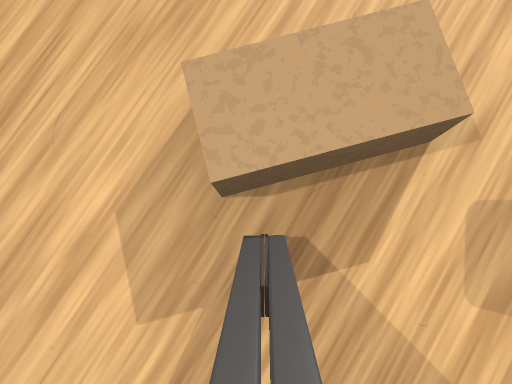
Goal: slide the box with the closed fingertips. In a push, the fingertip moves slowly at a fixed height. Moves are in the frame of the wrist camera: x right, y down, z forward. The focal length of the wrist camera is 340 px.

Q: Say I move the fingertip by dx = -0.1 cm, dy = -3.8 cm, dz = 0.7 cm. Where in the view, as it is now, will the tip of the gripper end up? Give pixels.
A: (260, 137)

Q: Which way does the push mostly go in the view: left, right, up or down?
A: up

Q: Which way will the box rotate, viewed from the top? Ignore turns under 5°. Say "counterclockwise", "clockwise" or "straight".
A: clockwise
